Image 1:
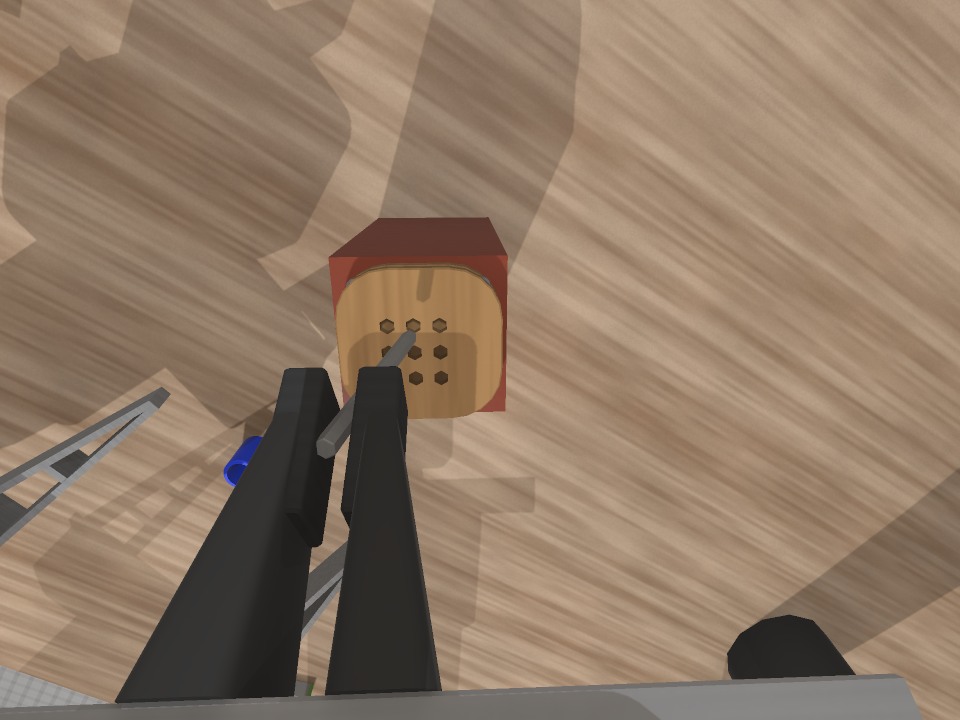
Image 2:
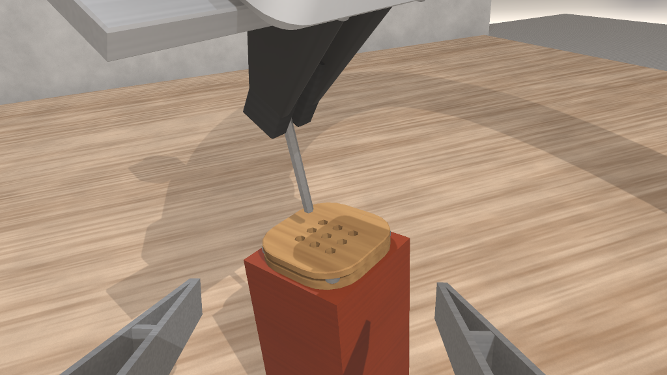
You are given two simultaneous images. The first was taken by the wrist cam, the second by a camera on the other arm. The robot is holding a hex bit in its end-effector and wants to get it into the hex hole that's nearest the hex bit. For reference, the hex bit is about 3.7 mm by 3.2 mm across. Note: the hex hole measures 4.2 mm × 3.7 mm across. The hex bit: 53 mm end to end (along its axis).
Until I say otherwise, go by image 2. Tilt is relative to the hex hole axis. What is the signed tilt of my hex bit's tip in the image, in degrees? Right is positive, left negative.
6°
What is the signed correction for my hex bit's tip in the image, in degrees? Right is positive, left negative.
-6°
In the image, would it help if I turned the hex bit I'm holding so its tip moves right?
No
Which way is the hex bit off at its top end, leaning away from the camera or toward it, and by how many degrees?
Toward the camera, 7°
